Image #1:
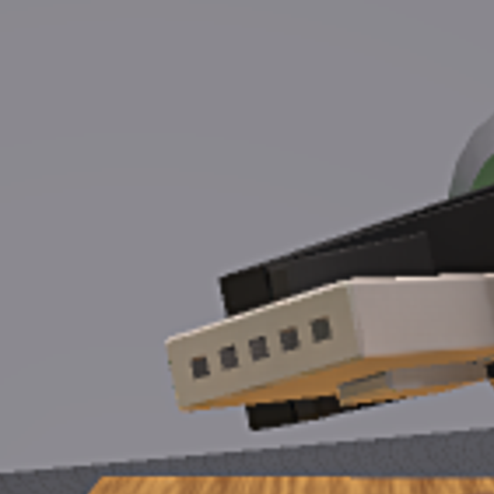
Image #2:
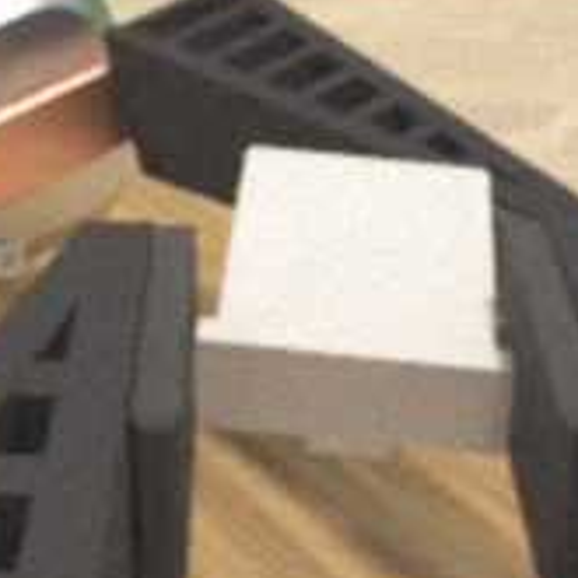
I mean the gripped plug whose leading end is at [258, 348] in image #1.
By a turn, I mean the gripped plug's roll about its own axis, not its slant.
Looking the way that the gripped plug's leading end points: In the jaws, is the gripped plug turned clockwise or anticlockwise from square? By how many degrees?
4° clockwise
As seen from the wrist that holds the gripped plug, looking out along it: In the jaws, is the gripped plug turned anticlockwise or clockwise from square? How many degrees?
4° clockwise
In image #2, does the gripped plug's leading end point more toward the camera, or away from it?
away
